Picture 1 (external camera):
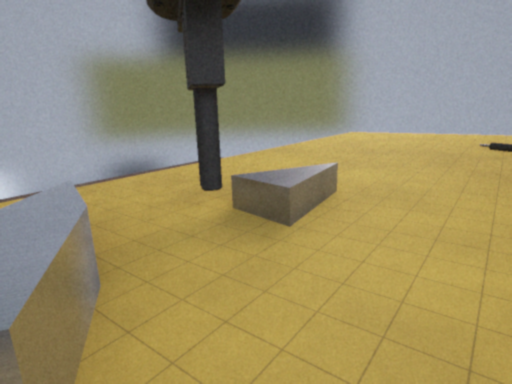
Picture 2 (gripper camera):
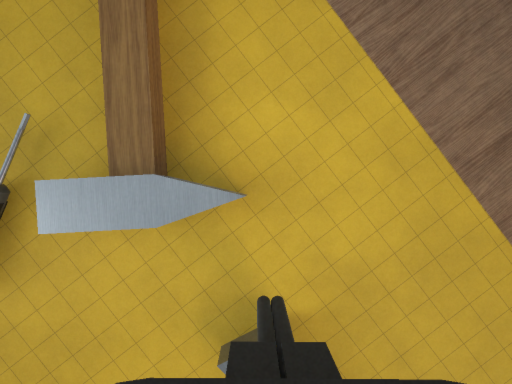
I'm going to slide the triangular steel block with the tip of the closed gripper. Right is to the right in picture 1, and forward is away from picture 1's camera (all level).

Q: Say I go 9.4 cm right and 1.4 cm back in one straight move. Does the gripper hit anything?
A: Yes.
